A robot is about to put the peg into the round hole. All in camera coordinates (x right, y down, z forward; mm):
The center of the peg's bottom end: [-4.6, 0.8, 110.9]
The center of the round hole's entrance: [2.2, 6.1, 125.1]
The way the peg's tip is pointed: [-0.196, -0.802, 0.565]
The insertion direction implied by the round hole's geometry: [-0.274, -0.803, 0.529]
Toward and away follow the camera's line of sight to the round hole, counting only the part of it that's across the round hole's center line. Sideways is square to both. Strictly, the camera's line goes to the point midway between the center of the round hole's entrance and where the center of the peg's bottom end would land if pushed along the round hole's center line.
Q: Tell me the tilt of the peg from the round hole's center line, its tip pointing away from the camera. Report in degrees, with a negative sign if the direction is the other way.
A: +2

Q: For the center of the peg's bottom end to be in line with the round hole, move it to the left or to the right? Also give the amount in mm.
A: Right, 5.1 mm

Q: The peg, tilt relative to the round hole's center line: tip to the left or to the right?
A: Right

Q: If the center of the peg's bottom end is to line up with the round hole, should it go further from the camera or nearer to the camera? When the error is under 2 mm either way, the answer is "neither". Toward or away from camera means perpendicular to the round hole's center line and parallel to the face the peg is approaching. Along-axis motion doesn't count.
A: Further
